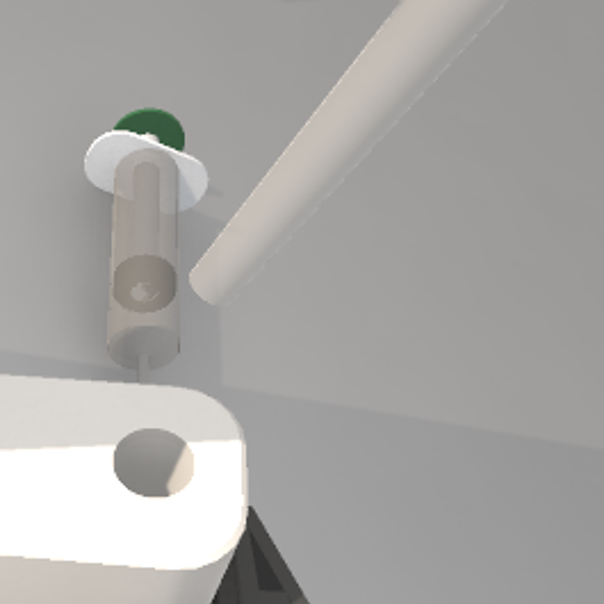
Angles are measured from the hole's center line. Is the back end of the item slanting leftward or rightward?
It slants rightward.
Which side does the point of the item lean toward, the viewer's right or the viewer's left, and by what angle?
The viewer's left, 25°
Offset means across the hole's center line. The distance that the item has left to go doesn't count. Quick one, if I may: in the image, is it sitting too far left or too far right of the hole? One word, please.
right
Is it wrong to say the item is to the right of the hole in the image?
No
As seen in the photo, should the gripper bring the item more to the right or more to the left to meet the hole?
It should bring it more to the left.
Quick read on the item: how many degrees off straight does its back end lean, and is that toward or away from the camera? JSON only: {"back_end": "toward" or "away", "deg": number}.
{"back_end": "away", "deg": 13}
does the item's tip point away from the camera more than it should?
no
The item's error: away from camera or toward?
Toward the camera.
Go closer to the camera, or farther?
Farther.
